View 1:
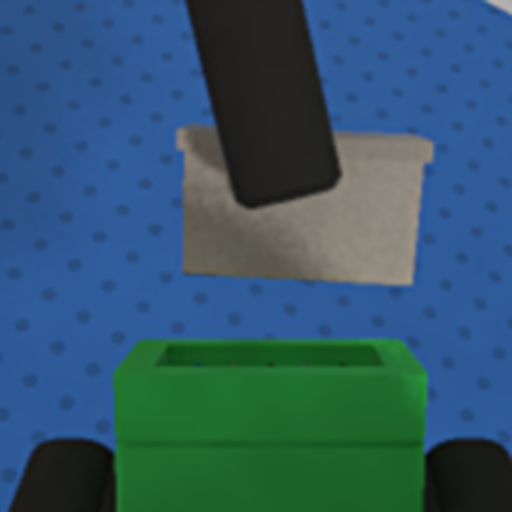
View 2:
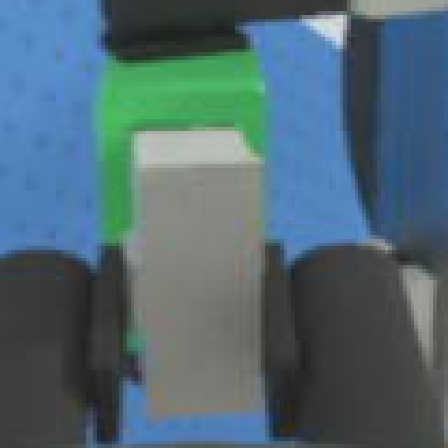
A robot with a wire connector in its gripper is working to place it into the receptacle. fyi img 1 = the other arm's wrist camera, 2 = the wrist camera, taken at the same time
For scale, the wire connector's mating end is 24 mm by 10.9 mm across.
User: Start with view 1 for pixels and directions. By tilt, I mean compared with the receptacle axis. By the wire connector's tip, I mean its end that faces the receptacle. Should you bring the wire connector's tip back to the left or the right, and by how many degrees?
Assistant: The right, 3°
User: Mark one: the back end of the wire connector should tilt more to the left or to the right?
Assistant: left
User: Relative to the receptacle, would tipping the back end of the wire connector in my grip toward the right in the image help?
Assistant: No
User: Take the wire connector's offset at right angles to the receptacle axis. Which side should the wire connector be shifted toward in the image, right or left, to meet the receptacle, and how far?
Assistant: Left, 2.9 mm
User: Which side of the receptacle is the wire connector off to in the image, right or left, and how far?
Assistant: Right, 2.9 mm
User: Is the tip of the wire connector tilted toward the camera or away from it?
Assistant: away
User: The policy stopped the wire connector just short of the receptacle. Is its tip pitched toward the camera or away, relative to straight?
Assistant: Its tip is pitched away from the camera.
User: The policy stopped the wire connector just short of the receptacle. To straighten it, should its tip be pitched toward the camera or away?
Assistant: Its tip should be pitched toward the camera.
